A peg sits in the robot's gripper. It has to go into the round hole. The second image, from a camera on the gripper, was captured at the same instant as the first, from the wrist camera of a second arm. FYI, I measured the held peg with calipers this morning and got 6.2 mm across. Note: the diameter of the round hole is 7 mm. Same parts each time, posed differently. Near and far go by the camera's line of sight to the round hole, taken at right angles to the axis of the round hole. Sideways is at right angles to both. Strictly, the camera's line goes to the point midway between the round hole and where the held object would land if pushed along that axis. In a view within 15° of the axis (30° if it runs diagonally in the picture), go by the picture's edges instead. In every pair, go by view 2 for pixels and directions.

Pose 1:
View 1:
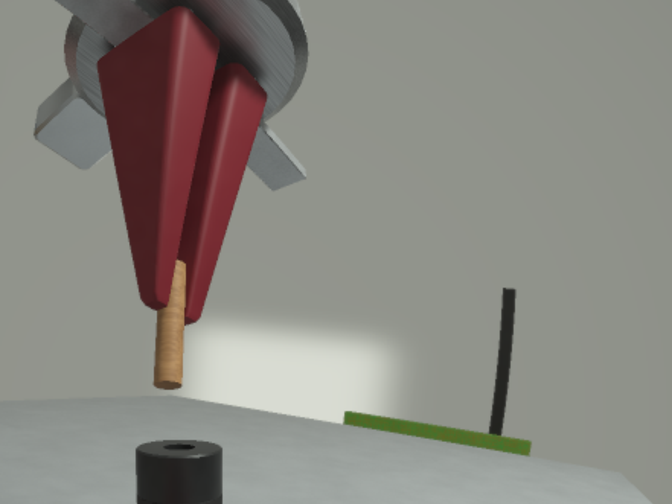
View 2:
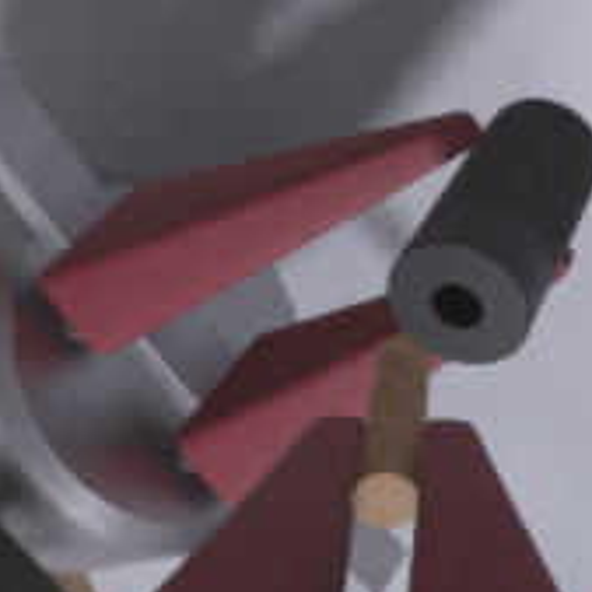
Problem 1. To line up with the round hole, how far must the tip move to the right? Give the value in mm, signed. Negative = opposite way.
2
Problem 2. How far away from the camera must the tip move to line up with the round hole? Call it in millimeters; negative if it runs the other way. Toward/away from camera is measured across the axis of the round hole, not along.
1

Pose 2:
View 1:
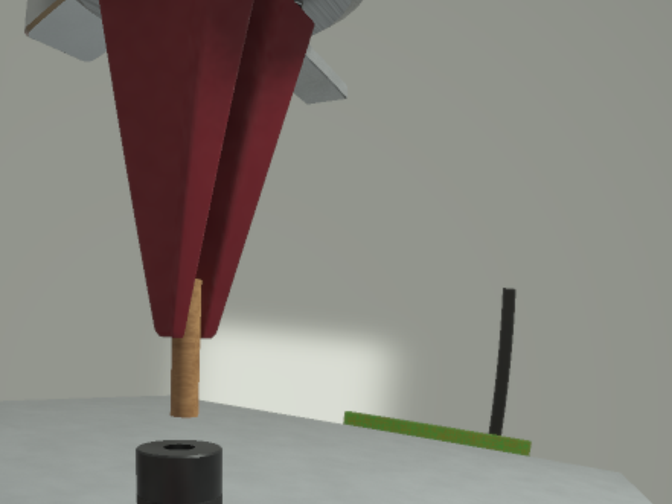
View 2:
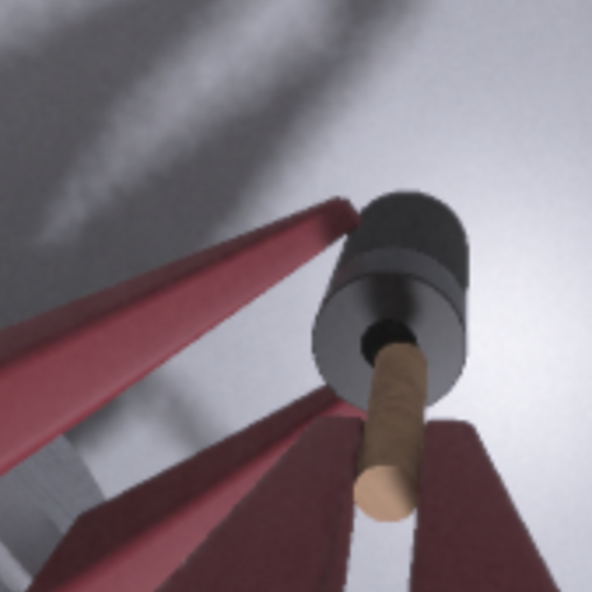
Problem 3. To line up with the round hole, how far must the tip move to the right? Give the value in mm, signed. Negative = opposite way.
-2
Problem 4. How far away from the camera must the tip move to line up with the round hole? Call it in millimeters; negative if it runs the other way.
0

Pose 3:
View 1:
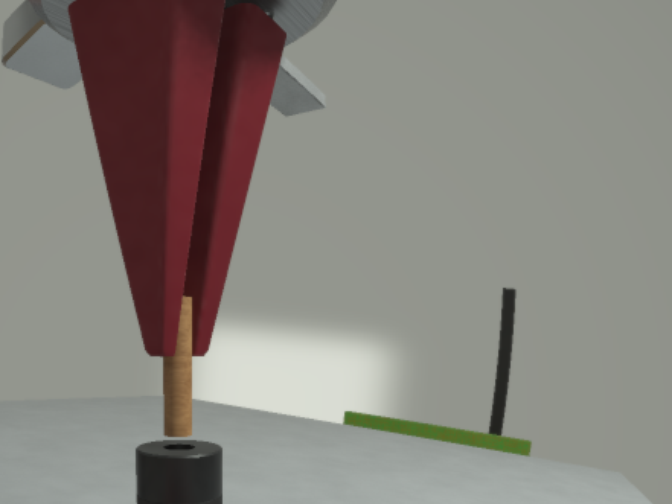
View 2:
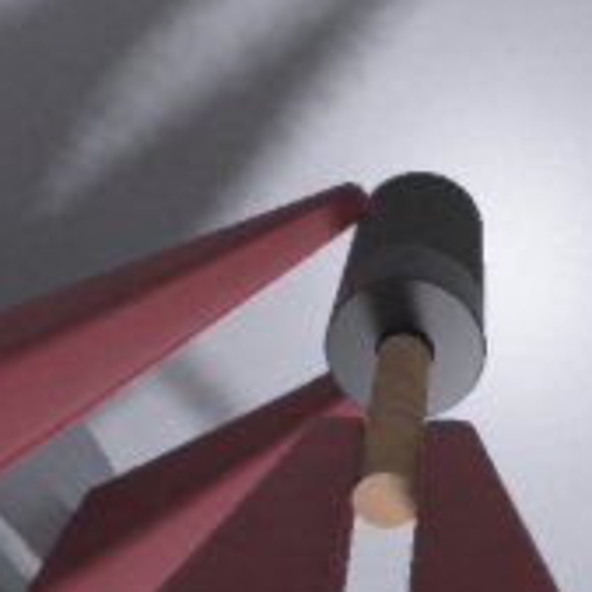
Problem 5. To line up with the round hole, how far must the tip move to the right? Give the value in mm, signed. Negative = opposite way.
0
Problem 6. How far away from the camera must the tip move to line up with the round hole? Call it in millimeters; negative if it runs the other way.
0

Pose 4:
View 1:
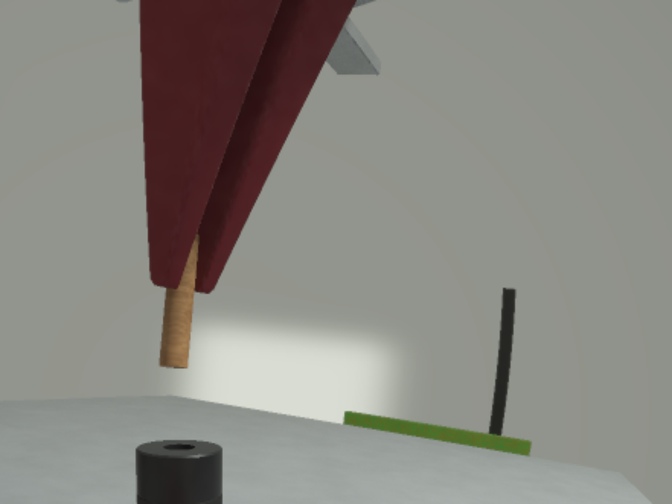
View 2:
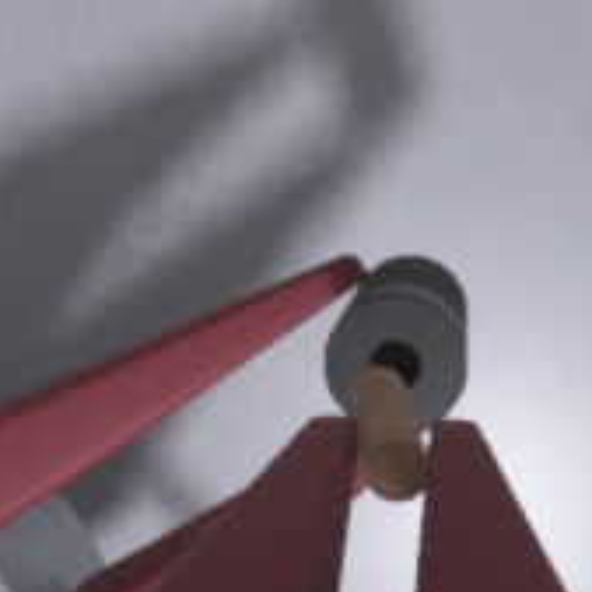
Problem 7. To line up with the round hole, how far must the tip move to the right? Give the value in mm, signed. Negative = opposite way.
1
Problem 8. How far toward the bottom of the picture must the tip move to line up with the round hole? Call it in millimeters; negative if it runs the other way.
1

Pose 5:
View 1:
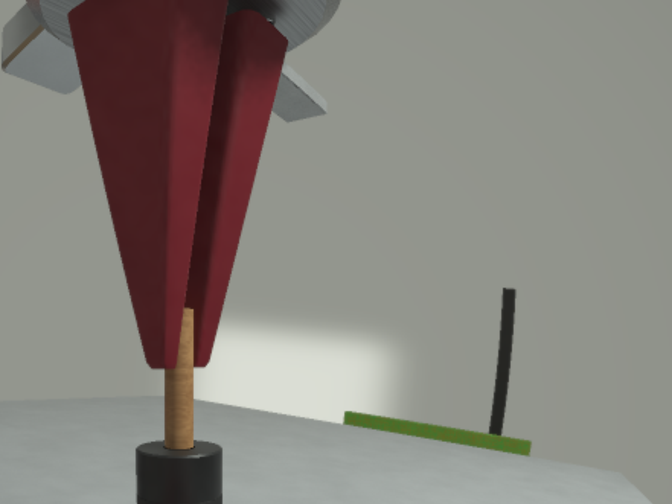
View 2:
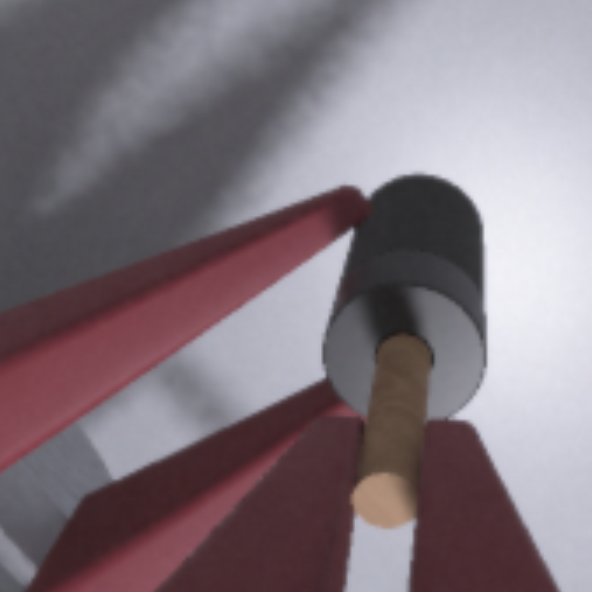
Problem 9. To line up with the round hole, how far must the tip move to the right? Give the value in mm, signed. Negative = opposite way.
0
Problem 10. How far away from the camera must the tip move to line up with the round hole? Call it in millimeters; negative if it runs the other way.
0
